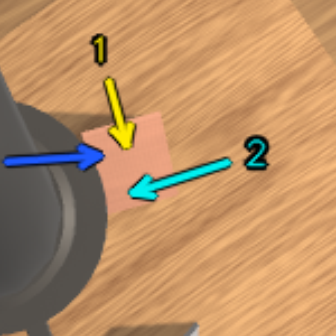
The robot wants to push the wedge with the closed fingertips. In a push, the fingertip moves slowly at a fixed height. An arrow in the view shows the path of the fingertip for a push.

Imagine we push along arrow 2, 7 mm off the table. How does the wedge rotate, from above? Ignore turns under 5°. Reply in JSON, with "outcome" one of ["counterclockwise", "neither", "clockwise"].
{"outcome": "clockwise"}
